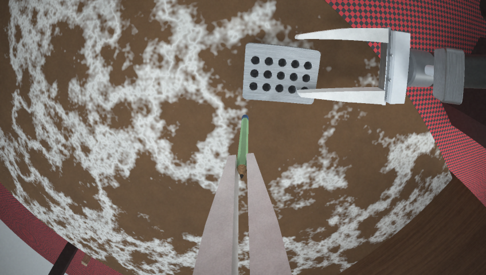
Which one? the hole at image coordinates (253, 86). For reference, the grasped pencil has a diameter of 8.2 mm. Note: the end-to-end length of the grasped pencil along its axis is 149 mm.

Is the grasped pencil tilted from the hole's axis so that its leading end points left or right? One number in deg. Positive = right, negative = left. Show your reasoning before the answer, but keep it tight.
Leading end at (245, 117)
50 mm back along its center line: (244, 129)
If it were straight, that would be at (245, 134)
The difference has a component of 0.3 px left
At about 0.94 px/mm, that's 0.3 / 0.94 = 0.3 mm
Its back end leans asin(0.3 / 50) = 0° that way
Final answer: 0

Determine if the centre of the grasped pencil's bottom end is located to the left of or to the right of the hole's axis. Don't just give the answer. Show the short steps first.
Leading end at (245, 117), hole at (253, 86)
Gap along the axis ≈ 11.7 mm
Pushed straight in, it lands at (245, 114)
Its miss has a component of 9.7 px left
Scale that way ≈ 0.77 px/mm
Offset = 9.7 / 0.77 = 12.6 mm
Final answer: left

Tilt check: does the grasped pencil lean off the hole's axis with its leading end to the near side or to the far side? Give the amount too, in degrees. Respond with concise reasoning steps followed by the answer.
Leading end at (245, 117)
50 mm back along its center line: (244, 129)
If it were straight, that would be at (245, 134)
The difference has a component of 4.6 px to the near side
At about 0.85 px/mm, that's 4.6 / 0.85 = 5.4 mm
Its back end leans asin(5.4 / 50) = 6° that way, so its leading end points to the far side
Final answer: 6° to the far side

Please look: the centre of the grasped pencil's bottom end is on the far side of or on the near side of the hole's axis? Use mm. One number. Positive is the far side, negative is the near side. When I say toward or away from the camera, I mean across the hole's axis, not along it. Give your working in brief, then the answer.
Leading end at (245, 117), hole at (253, 86)
Gap along the axis ≈ 11.7 mm
Pushed straight in, it lands at (245, 114)
Its miss has a component of 27.3 px to the far side
Scale that way ≈ 0.74 px/mm
Offset = 27.3 / 0.74 = 36.9 mm
Final answer: 36.9
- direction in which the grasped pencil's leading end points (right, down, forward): [0.02, -0.35, 0.94]
